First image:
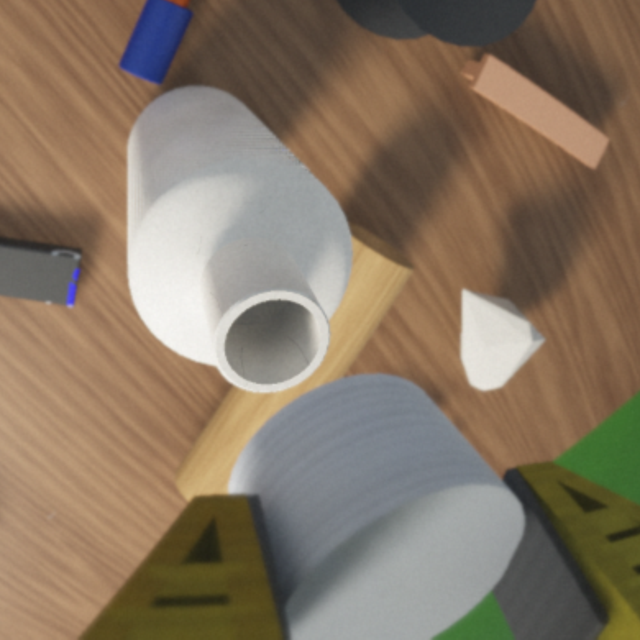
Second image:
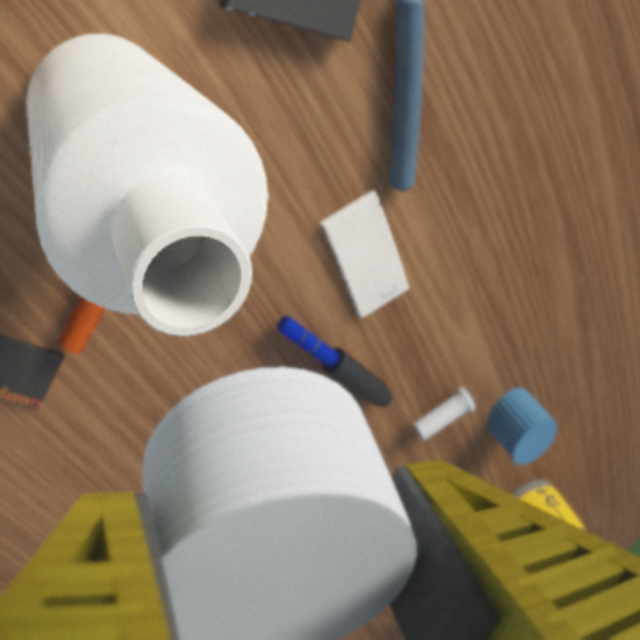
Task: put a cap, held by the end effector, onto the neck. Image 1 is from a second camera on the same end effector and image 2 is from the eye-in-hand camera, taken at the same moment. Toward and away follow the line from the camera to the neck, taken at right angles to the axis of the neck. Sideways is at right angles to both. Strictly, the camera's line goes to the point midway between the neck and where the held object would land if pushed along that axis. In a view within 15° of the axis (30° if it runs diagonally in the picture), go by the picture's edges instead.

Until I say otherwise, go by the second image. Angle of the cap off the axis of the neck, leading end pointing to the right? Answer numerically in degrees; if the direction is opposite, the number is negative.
6.7
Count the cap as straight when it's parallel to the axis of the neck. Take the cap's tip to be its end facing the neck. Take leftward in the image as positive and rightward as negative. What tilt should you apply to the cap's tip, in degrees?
6.7°
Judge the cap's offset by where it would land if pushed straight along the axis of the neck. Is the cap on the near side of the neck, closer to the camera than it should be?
No
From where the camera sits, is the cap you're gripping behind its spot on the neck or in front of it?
Behind
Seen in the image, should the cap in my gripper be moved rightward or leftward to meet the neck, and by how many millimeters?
Rightward, 1.9 mm
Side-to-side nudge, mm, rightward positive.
1.9 mm
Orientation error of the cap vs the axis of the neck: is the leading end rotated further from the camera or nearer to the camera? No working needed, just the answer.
Further
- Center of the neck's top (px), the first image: [273, 343]
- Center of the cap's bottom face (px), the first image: [337, 468]
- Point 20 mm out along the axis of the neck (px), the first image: [305, 427]
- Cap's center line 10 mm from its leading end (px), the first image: [378, 536]
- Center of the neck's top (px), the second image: [192, 283]
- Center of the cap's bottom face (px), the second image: [256, 460]
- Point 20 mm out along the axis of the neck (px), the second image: [233, 366]
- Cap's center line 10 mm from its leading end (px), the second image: [272, 533]
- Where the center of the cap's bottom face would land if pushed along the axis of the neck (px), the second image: [188, 306]
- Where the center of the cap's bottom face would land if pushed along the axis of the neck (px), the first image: [276, 321]
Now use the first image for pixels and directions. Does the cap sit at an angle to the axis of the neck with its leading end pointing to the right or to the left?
Left
